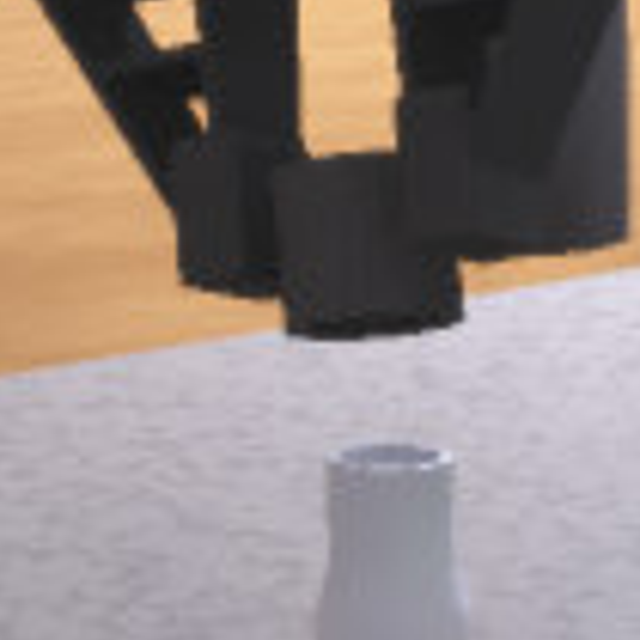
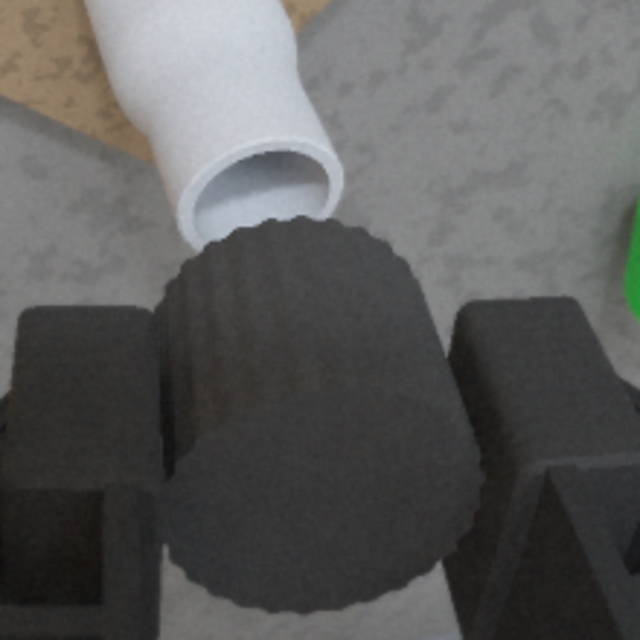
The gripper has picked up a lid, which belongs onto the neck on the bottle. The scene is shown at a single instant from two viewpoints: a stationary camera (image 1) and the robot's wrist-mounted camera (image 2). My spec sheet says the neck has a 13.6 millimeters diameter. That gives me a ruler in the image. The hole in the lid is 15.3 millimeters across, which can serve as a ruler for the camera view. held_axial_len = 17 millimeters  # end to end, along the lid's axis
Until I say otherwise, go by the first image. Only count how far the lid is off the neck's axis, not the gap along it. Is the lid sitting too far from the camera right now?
Yes
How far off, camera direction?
2.1 mm too far from the camera.
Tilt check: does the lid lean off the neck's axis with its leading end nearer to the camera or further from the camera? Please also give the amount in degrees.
nearer, 18.2°
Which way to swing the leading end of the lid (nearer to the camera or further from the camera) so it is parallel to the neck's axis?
further
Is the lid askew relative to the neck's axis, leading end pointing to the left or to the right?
right
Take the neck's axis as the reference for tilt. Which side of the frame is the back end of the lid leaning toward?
Left
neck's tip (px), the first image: (390, 455)
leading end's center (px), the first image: (374, 326)
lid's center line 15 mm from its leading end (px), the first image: (362, 187)
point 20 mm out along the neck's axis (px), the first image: (386, 269)
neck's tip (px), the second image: (262, 203)
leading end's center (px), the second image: (289, 333)
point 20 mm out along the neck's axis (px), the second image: (346, 411)
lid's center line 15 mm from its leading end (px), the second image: (318, 486)
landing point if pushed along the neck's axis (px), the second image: (236, 196)
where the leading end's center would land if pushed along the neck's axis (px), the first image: (376, 451)
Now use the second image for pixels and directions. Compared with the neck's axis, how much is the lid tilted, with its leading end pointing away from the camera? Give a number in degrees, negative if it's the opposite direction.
17.6
